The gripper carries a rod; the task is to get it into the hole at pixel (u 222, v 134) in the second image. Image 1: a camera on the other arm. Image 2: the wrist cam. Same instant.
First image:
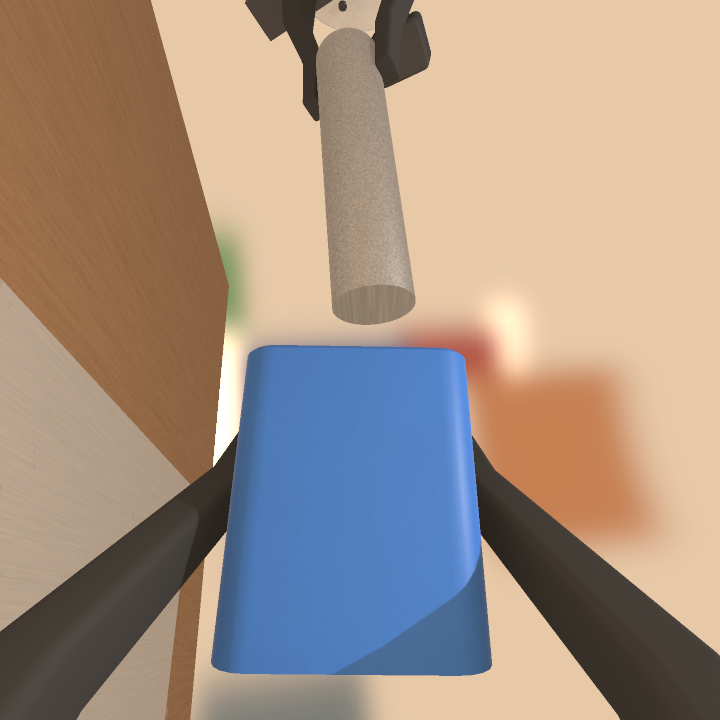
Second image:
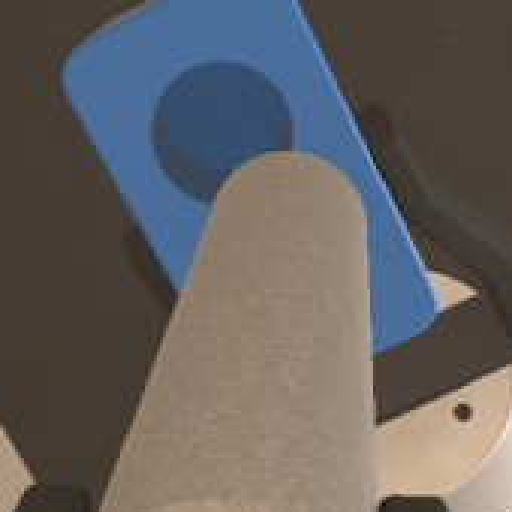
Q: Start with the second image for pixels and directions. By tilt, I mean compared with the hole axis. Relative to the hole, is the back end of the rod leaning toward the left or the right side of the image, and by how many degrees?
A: Toward the left side, 5 degrees

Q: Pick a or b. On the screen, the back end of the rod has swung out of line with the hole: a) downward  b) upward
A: a

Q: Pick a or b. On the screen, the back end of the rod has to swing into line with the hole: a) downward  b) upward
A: b

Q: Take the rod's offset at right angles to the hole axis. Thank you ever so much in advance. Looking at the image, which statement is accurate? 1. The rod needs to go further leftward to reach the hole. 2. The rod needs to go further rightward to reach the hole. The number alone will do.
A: 1

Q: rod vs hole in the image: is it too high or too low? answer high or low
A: low
